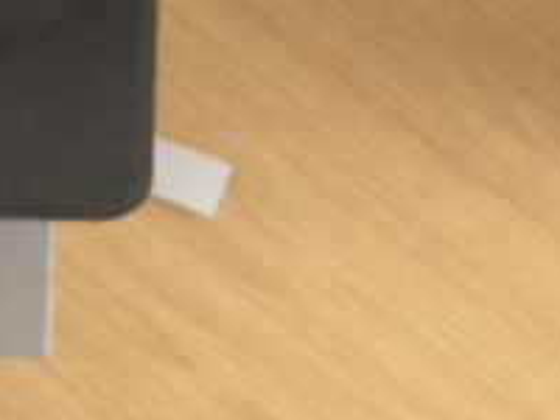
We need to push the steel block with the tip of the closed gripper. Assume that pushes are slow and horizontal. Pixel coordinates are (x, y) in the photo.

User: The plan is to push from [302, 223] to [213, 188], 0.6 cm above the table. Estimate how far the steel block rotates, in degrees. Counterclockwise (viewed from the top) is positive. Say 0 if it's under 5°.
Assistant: 0
